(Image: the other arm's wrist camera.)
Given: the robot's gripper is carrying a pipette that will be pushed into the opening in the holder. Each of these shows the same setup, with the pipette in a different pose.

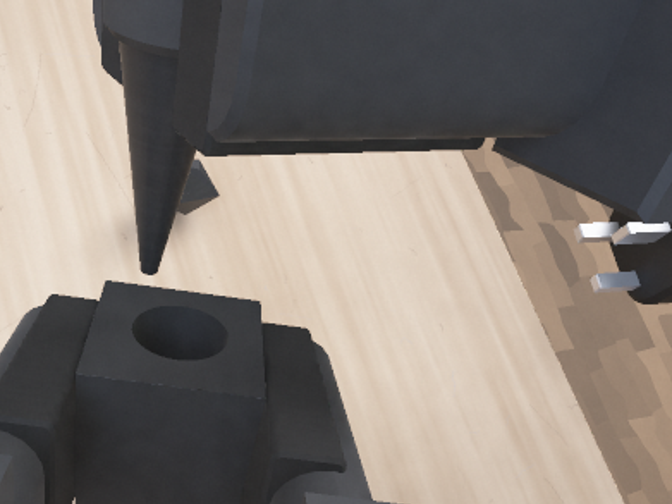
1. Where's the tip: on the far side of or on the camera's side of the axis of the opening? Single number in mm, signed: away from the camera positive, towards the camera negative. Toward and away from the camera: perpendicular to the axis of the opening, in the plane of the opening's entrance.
3

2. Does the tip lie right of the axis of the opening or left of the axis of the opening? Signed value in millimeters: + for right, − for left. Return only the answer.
-5

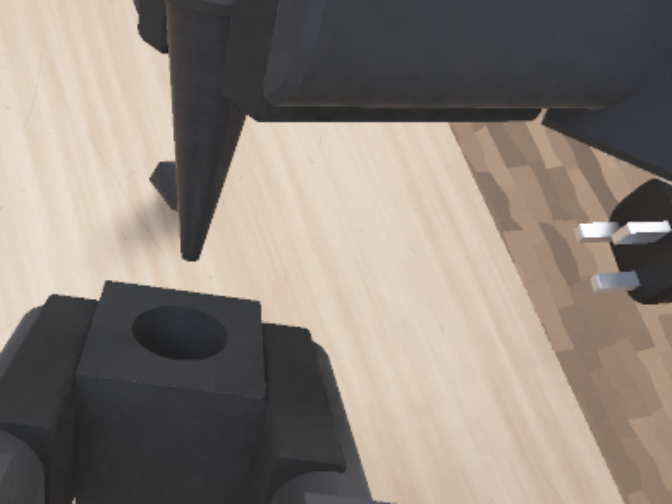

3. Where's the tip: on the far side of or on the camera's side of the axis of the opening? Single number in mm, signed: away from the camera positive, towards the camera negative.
0

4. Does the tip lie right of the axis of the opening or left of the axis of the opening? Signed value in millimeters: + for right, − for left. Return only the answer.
0

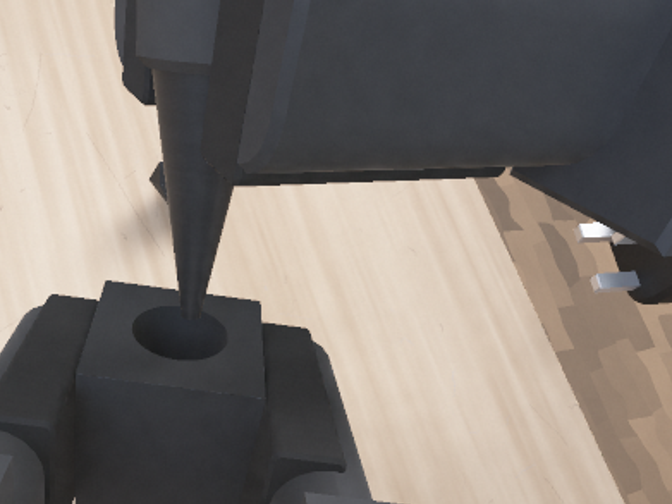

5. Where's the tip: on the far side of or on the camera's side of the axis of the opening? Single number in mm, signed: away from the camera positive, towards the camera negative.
-5

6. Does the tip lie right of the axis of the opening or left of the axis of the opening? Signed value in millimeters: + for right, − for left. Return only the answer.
1

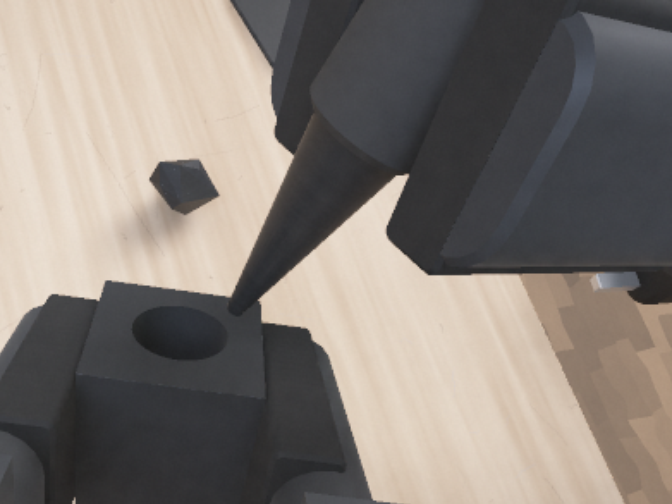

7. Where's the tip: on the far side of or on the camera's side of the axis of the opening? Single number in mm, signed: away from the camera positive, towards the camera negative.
1

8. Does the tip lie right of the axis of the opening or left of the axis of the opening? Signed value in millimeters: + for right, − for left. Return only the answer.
7

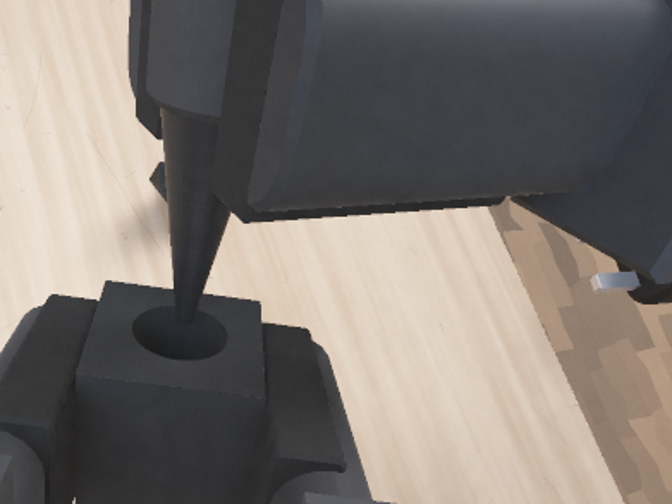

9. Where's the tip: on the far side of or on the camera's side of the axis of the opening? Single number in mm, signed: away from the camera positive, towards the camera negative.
0

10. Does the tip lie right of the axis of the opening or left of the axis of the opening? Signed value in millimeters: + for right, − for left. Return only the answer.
0
